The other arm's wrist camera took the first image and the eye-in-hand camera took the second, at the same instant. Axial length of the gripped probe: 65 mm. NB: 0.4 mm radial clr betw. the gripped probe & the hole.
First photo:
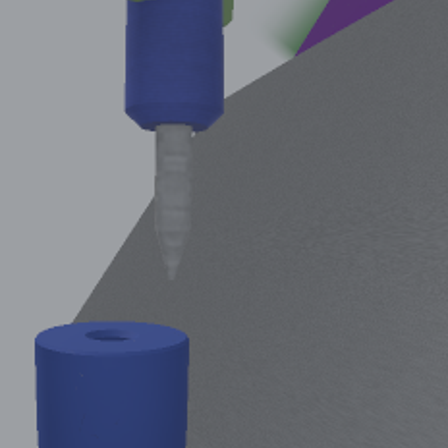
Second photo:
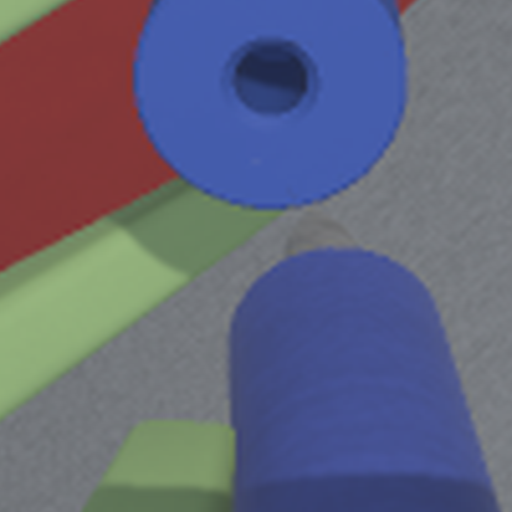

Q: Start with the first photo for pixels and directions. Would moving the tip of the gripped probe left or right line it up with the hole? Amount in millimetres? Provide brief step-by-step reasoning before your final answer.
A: Leading end at (171, 280), hole at (112, 335)
Gap along the axis ≈ 7.5 mm
Pushed straight in, it lands at (170, 336)
Its miss has a component of 58.7 px right
Scale that way ≈ 7.6 px/mm
Offset = 58.7 / 7.6 = 7.7 mm
Answer: 7.7 mm left
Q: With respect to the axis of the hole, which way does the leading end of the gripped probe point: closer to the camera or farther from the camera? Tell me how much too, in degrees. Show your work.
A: If it were straight, the gripped probe would be seen about 83° from end-on
It's seen about 87° from end-on
Its back end leans 87 - 83 = 4° farther from the camera, so its leading end points closer to the camera
Answer: 4 degrees closer
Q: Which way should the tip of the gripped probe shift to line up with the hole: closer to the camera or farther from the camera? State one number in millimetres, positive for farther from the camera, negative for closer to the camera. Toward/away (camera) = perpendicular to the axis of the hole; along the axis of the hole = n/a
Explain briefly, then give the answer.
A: The first photo: leading end at (171, 280), hole at (112, 335)
The second photo: leading end at (313, 211), hole at (270, 84)
Let g be the gap along the axis, d the offset away from the first photo's camera, and s the offset to the right in the first photo
s ≈ 7.7 mm
In the first photo it looks 7.1 mm out along the axis: 0.98 g + 0.21 d - 0.01 s = 7.1
In the second photo it looks 3.8 mm across the axis (right is positive): 0.82 d + 0.58 s = 3.8
Solving: g = 7.5 mm, d = -0.8 mm
Answer: 0.8
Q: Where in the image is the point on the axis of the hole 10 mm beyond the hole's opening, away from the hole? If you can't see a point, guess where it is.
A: (112, 259)
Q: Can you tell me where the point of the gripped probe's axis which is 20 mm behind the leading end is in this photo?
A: (174, 126)
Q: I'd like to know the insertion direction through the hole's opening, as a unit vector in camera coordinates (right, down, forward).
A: [0.00, 0.99, 0.14]
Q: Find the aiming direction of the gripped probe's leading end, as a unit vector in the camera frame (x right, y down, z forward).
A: [-0.02, 1.00, 0.07]
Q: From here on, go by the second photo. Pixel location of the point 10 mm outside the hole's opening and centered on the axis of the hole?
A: (266, 130)
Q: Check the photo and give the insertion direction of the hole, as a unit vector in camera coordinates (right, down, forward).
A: [-0.02, -0.22, 0.98]
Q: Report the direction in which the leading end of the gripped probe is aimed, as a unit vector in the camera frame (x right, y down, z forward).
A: [-0.09, -0.20, 0.98]
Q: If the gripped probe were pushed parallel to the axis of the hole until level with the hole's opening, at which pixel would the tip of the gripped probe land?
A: (313, 173)
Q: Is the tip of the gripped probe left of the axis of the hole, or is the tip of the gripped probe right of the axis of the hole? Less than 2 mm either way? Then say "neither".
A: Right
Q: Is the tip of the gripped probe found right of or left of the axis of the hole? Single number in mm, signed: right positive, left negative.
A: 3.5
